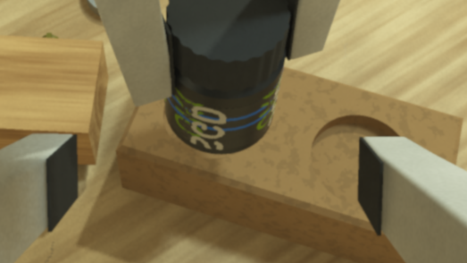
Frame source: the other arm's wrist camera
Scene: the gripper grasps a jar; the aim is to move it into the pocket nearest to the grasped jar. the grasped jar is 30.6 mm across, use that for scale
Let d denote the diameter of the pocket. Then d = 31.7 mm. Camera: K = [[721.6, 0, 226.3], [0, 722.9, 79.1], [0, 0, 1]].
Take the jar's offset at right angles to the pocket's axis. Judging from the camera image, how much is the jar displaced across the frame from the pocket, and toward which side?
1.9 mm toward the right
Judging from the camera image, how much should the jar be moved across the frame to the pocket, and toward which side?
1.9 mm toward the left
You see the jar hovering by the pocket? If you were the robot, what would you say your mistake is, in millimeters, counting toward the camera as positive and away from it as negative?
+13.4 mm
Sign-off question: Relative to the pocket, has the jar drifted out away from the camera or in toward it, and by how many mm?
In toward the camera, 13.4 mm
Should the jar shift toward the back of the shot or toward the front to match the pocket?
Toward the back
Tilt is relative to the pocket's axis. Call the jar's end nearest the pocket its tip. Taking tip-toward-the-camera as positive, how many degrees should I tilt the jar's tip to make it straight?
-2 degrees
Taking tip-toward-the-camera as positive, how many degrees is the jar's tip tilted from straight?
2 degrees
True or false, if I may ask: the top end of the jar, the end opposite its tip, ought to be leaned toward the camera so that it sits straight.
True
